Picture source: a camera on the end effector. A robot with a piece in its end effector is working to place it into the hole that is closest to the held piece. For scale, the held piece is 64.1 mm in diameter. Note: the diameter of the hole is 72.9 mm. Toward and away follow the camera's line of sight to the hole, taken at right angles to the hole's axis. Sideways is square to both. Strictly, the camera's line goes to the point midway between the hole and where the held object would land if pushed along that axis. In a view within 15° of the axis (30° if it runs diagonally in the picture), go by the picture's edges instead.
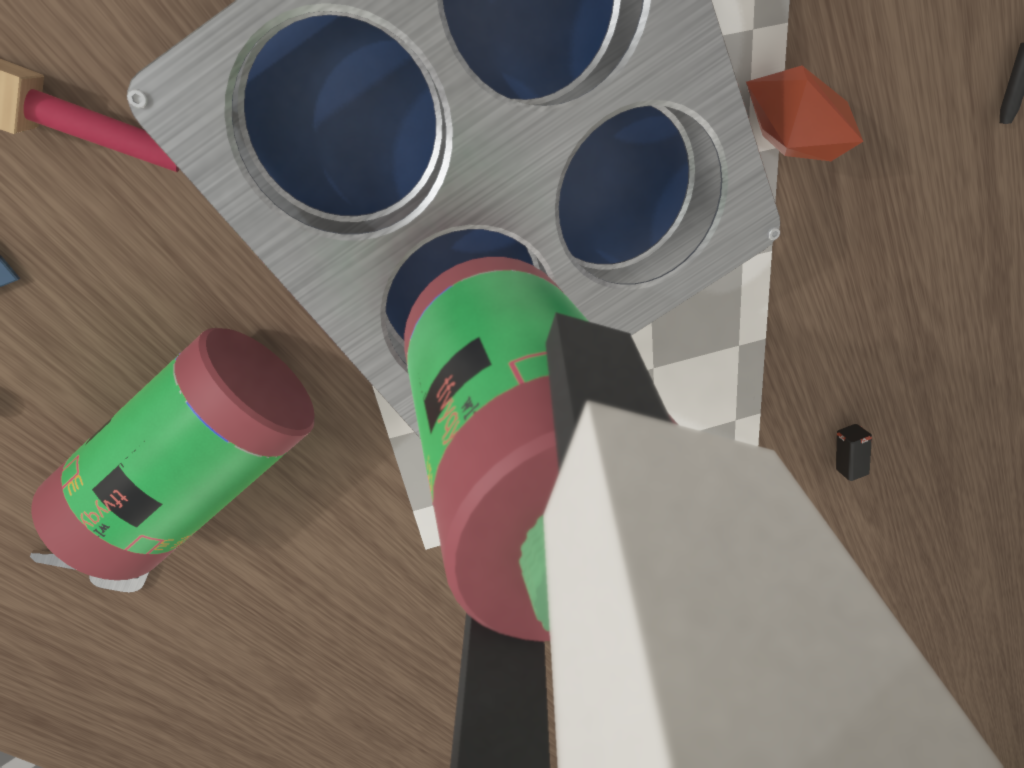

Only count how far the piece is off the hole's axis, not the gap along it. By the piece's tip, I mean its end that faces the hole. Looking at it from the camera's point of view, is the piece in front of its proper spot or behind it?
front
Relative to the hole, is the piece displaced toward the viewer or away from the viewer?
Toward the viewer
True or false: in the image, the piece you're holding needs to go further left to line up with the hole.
True
